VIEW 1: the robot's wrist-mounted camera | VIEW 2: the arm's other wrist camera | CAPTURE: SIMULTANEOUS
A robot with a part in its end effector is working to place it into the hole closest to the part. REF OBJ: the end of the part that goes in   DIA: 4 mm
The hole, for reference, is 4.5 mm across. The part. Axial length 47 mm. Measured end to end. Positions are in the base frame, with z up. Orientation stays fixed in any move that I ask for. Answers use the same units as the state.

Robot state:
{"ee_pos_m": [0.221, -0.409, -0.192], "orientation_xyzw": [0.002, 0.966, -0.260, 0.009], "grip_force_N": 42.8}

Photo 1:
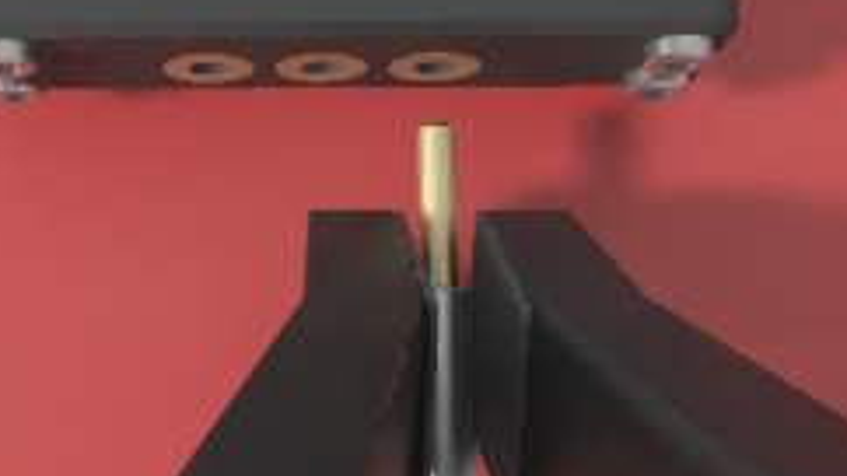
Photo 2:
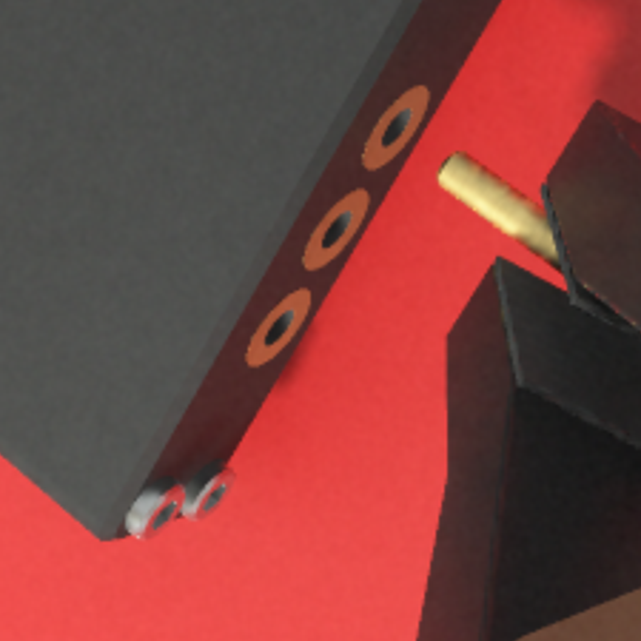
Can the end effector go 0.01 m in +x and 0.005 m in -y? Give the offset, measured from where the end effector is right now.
[0.010, -0.005, 0.000]
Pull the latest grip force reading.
42.8 N
